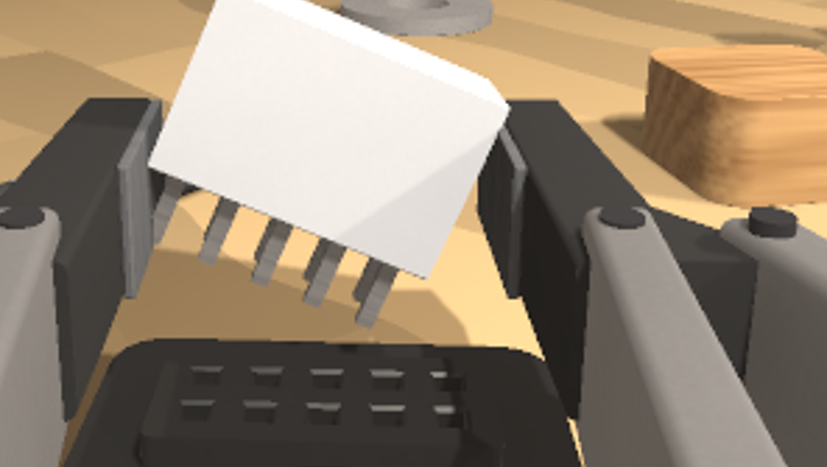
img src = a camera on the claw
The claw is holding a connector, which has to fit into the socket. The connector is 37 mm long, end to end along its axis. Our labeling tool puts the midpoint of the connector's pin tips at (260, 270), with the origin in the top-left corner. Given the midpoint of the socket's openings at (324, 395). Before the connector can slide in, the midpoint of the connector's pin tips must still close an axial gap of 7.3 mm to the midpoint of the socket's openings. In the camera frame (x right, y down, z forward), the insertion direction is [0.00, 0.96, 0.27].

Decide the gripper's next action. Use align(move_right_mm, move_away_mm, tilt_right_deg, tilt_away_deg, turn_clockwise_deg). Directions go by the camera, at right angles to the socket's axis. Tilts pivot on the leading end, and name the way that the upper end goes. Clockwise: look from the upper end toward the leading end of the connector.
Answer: align(8.5, -21.0, -24, -3, 3)
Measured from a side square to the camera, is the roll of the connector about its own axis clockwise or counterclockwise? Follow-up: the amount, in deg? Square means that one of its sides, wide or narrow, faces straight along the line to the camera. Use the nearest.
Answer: counterclockwise, 6.9°
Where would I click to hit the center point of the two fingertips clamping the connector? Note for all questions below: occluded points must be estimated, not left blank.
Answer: (321, 155)
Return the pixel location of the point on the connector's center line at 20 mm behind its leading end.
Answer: (315, 147)
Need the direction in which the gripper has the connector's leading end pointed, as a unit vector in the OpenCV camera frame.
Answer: [-0.40, 0.90, 0.18]
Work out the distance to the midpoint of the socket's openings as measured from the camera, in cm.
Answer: 14.2 cm
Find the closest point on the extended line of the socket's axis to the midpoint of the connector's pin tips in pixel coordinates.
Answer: (324, 344)
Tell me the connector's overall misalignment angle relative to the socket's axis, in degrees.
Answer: 23.8°
